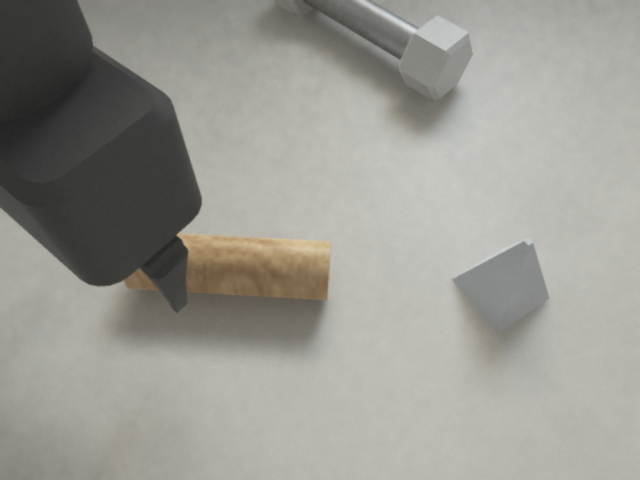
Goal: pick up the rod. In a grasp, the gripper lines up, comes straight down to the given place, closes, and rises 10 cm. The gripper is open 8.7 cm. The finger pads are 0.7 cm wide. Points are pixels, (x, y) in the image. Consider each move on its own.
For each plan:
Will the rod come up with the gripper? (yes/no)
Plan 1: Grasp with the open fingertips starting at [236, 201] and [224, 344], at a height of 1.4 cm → yes
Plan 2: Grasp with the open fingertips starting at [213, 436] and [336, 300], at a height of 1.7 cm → no
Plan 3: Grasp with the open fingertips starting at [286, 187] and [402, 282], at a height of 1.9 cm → no
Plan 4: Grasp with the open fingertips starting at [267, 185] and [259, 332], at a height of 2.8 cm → no
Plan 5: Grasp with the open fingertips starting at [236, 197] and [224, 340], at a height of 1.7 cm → yes
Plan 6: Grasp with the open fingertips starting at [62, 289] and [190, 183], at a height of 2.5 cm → no
